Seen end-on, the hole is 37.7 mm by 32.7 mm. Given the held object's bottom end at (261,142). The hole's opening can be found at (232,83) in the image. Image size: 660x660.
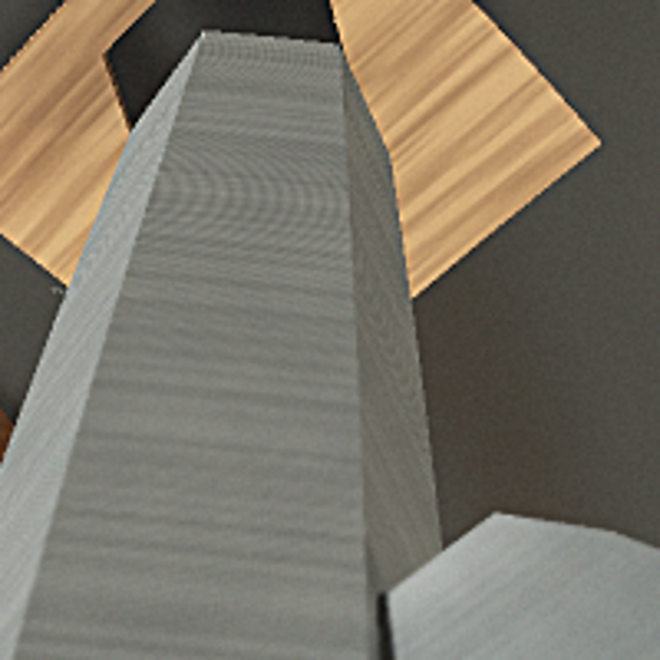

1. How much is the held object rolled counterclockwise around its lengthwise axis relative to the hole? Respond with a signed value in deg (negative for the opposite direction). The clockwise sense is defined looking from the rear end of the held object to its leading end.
9

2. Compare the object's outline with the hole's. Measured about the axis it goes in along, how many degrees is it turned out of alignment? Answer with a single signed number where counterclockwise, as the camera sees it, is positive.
+9 degrees

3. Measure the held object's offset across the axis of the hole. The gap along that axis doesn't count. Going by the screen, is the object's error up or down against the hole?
The error is down on the screen.

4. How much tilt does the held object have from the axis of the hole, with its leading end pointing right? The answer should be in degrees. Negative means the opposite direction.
3

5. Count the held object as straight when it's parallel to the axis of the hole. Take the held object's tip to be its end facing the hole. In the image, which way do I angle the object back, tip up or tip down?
Tip down

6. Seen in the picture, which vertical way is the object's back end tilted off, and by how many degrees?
Down, 2°
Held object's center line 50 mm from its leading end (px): (240,308)
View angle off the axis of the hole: 14°

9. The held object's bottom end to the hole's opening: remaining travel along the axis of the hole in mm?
Can't tell exactly from nearly end-on: roughly 12 to 32 mm. A look from the side would help.
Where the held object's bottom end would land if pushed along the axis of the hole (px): (257,95)
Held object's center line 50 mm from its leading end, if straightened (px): (272,294)
